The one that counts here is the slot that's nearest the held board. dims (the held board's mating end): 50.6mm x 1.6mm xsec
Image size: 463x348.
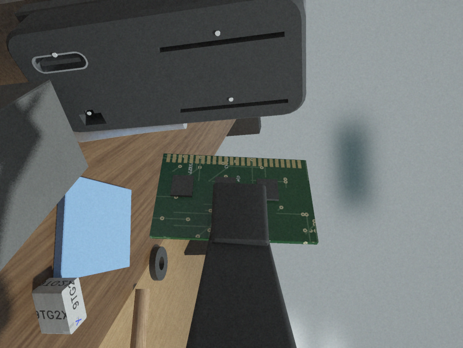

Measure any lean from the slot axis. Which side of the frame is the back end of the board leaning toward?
Right
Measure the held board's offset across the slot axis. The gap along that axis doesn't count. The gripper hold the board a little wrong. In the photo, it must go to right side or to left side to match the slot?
Left side
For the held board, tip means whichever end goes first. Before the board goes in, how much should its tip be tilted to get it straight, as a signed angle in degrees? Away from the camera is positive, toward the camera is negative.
+5°
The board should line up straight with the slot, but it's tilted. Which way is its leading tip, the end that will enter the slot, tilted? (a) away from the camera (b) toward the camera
b
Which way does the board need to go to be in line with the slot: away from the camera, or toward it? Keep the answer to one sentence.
It needs to go away from the camera.
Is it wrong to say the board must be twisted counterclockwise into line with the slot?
No
